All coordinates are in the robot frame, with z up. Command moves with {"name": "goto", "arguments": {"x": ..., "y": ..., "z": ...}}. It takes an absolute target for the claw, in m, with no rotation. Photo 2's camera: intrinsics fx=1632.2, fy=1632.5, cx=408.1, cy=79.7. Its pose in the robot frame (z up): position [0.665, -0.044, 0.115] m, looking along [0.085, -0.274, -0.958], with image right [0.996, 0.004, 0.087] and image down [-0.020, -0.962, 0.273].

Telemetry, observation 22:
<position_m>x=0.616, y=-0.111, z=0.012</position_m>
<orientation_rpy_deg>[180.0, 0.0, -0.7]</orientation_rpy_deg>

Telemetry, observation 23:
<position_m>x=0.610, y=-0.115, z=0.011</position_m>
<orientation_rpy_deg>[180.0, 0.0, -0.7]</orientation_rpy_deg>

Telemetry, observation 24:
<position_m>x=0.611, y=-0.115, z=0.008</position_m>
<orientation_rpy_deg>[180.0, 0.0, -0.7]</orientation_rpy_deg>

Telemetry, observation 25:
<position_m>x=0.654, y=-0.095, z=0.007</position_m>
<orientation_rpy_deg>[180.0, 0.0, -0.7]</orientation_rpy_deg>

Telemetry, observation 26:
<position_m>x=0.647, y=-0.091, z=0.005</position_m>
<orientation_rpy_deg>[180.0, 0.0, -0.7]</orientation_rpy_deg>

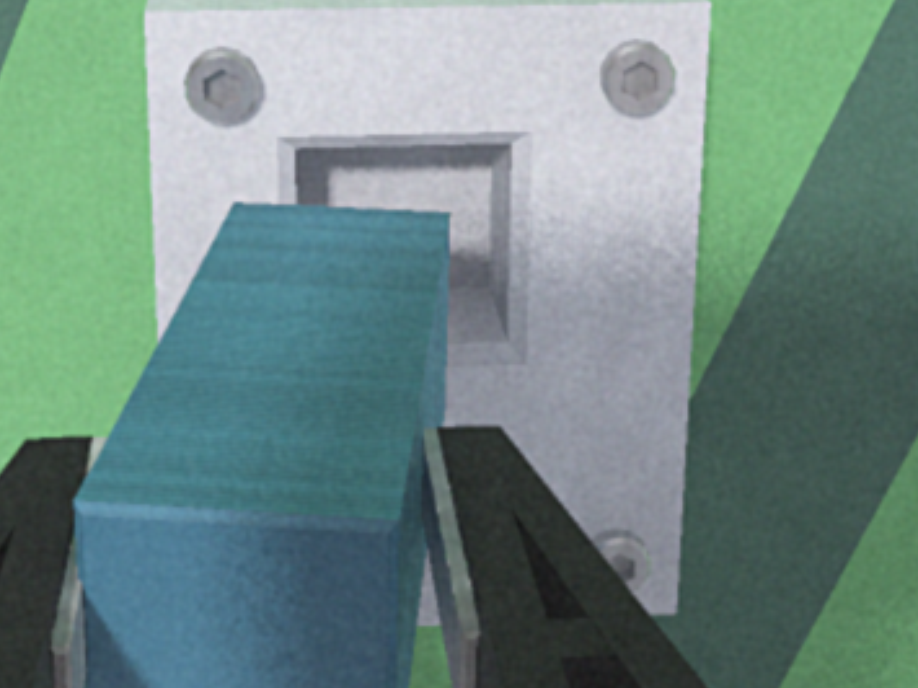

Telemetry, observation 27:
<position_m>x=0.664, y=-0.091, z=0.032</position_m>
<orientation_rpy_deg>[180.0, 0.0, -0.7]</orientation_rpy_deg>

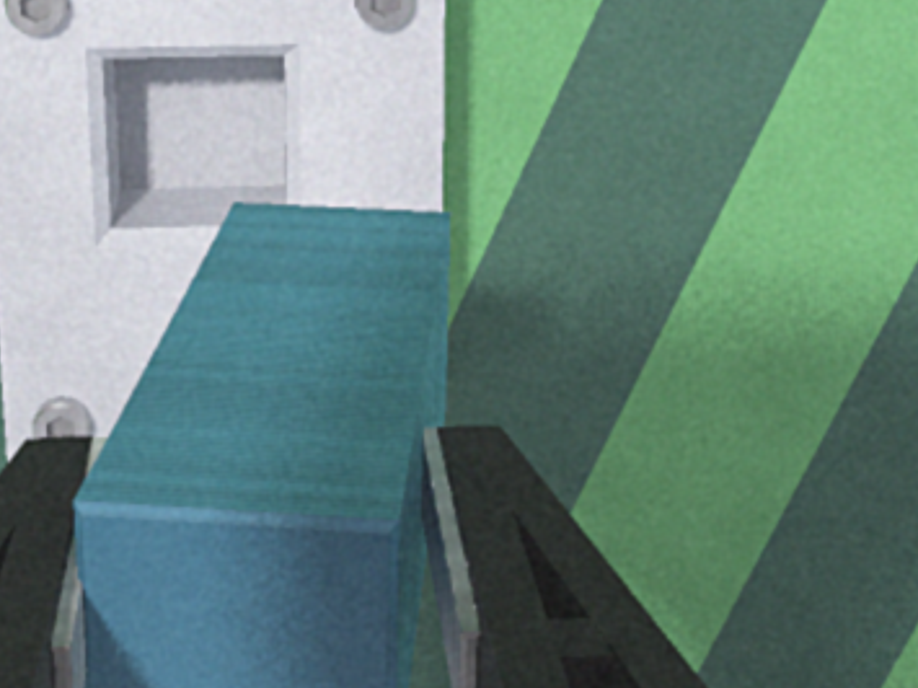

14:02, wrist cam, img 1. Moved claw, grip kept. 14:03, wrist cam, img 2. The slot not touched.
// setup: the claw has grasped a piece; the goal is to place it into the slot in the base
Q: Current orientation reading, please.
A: [180.0, 0.0, -0.7]
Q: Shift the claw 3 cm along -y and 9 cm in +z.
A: {"name": "goto", "arguments": {"x": 0.664, "y": -0.121, "z": 0.122}}
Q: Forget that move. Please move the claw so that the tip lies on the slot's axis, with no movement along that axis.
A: {"name": "goto", "arguments": {"x": 0.652, "y": -0.091, "z": 0.032}}
